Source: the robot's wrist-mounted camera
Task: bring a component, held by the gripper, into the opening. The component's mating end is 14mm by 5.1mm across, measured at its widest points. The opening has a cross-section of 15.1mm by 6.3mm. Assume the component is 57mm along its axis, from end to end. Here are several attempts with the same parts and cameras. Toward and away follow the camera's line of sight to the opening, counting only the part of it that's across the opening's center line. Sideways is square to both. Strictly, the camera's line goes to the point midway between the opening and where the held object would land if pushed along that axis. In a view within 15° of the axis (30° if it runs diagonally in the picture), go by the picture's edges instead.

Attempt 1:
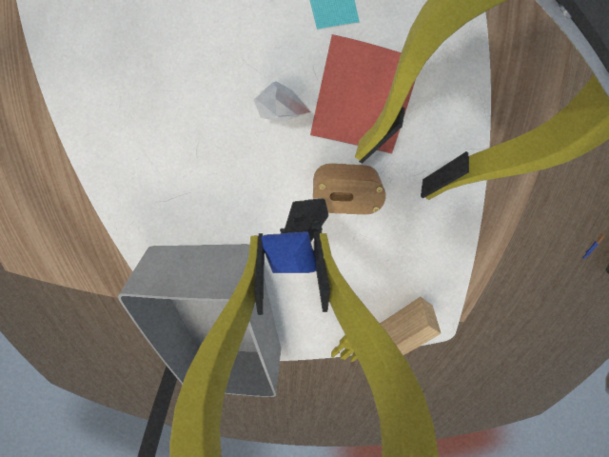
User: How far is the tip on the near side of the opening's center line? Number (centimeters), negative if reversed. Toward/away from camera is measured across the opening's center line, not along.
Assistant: 0.34
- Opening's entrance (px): (341, 196)
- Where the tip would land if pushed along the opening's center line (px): (314, 193)

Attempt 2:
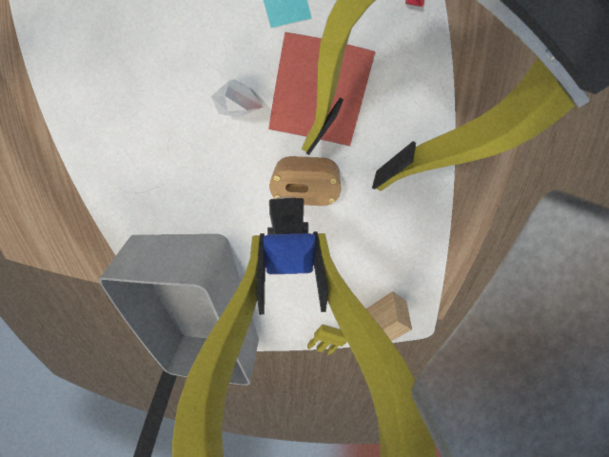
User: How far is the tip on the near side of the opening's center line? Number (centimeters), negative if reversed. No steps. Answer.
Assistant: 0.04
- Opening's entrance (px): (296, 188)
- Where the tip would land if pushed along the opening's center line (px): (289, 186)

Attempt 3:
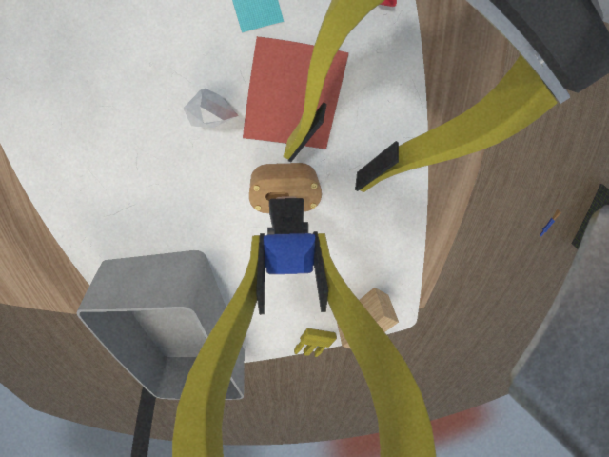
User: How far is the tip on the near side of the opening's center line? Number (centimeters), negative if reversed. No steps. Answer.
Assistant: 0.33
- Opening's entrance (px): (277, 196)
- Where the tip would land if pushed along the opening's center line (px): (285, 191)

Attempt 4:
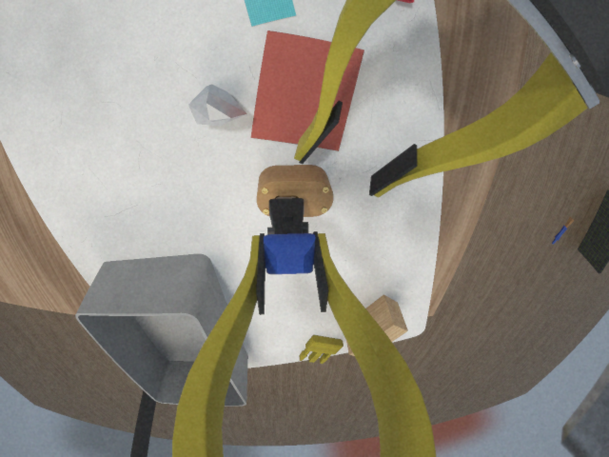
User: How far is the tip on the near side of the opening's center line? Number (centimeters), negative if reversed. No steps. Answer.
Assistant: 0.03
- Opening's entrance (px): (286, 200)
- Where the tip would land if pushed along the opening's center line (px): (286, 199)

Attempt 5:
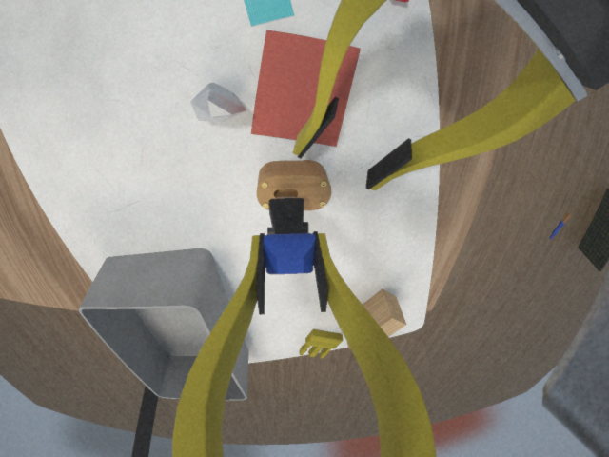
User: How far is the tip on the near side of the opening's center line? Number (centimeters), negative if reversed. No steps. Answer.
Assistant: 0.00
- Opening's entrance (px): (285, 194)
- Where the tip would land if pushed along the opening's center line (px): (285, 194)

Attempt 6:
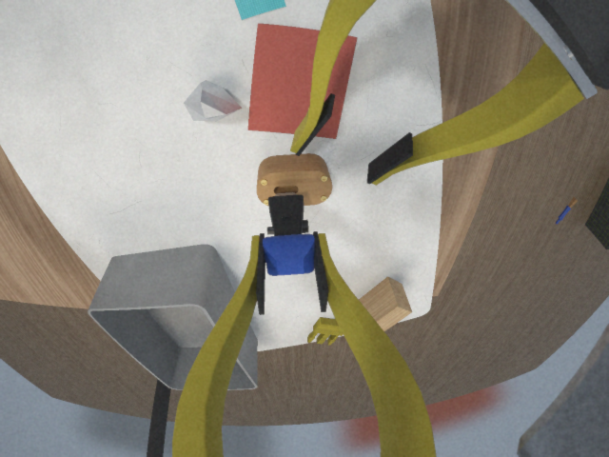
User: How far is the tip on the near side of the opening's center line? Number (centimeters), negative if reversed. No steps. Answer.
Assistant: -0.01
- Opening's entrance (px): (286, 190)
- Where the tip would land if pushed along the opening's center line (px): (285, 190)

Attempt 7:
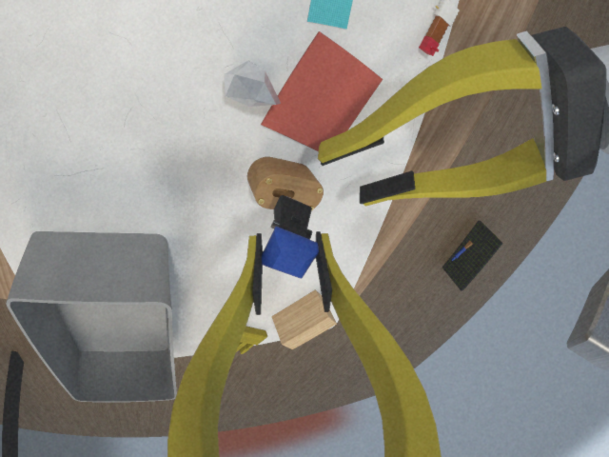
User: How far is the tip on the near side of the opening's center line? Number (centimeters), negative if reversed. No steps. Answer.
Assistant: -0.24
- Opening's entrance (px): (283, 193)
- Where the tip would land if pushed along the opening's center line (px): (288, 194)

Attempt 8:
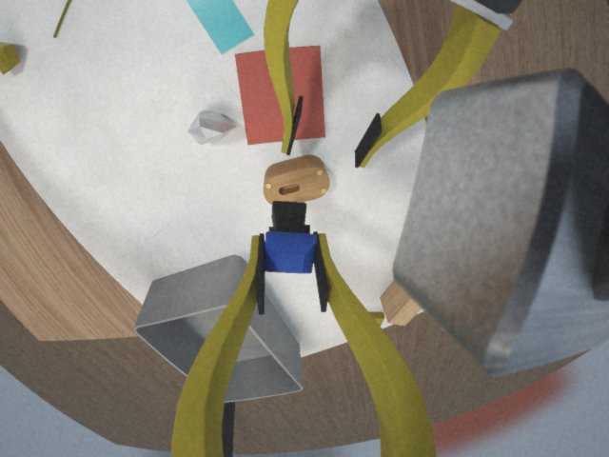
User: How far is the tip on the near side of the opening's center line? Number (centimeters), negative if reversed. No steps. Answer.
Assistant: 0.44
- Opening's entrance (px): (289, 189)
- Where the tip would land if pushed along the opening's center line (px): (287, 183)
